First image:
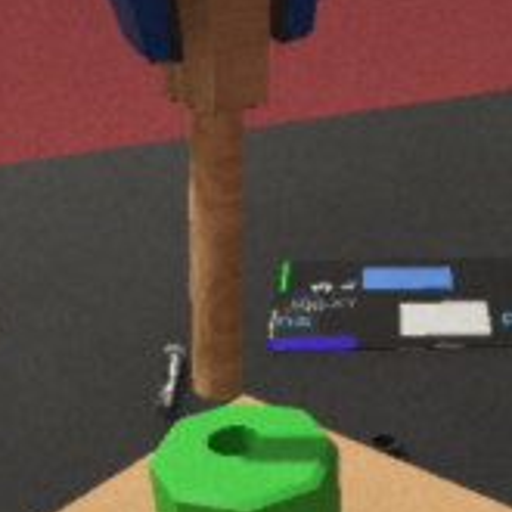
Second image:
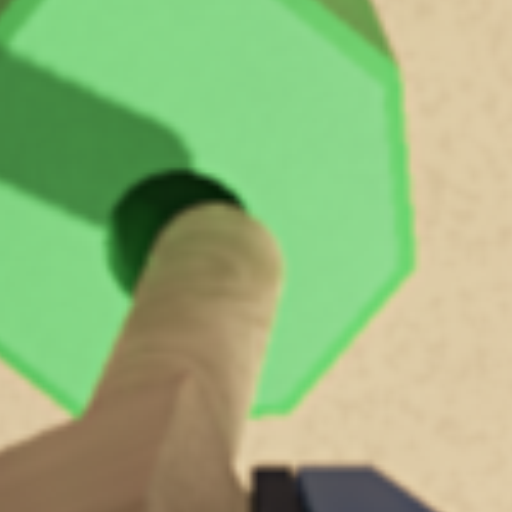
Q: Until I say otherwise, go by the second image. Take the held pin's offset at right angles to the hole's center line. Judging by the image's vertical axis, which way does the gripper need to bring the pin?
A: Down
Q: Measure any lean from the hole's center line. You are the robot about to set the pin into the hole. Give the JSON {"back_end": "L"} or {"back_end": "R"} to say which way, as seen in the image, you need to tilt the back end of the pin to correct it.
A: {"back_end": "R"}
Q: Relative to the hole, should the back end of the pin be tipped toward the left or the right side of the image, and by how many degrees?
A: Toward the right side, 6 degrees
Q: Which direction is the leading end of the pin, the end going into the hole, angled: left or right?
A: right
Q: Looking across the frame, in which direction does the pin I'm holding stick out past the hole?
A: To the right.
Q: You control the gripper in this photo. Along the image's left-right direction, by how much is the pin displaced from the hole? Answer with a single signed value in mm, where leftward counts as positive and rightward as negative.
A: -2 mm
